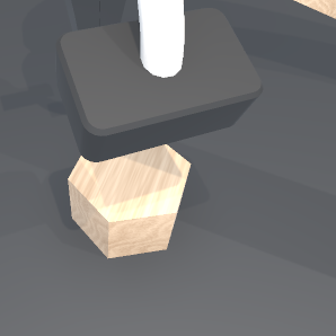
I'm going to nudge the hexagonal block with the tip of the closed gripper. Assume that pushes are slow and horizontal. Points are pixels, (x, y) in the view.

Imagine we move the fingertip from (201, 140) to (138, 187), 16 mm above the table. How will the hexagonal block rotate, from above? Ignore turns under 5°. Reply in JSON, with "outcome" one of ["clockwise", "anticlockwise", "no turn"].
{"outcome": "no turn"}
